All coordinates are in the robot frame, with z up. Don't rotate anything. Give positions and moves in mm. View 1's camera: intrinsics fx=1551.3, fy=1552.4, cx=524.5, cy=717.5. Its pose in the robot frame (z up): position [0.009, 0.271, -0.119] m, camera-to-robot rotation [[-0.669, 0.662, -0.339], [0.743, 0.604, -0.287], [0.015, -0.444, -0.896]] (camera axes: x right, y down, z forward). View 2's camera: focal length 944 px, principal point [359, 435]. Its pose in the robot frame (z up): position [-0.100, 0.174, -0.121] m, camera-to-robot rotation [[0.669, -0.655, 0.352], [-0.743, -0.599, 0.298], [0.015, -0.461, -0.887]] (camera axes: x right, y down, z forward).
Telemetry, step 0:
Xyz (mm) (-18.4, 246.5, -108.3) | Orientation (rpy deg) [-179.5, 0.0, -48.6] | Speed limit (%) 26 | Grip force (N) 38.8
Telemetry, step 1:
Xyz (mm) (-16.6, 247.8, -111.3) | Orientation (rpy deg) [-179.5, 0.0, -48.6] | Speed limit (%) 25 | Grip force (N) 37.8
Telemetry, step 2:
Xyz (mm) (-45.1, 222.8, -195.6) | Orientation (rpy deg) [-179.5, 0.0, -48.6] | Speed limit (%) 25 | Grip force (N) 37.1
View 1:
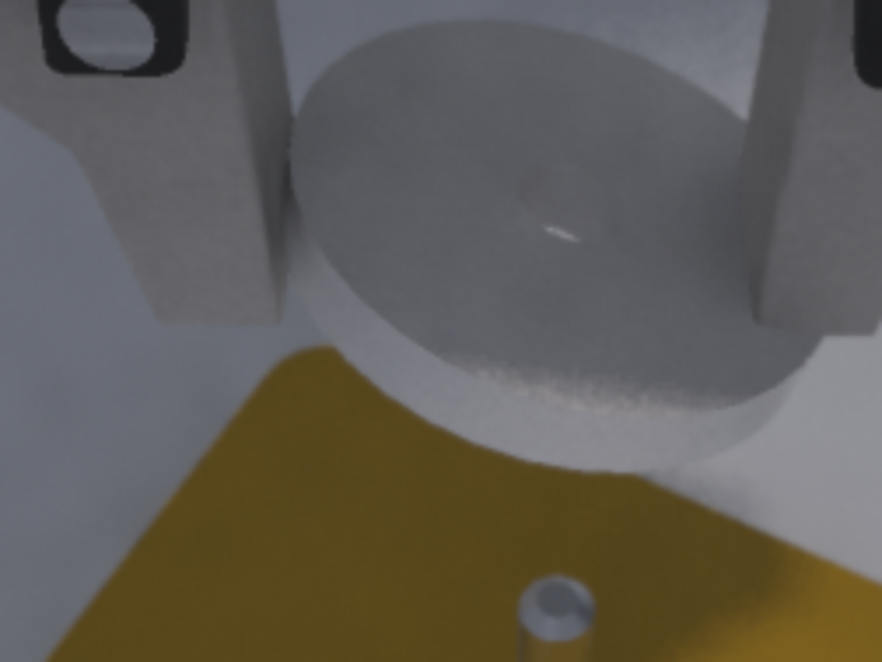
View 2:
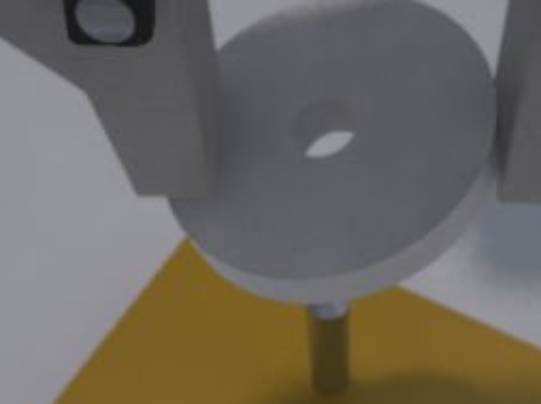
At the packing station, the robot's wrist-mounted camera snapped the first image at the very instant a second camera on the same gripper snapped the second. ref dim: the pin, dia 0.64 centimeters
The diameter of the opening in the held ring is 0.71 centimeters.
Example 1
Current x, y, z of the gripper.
(-45.1, 222.8, -195.6)

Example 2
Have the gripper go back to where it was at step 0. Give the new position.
(-18.4, 246.5, -108.3)

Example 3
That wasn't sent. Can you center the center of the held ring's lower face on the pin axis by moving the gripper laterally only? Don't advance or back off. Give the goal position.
(-41.7, 227.9, -195.6)
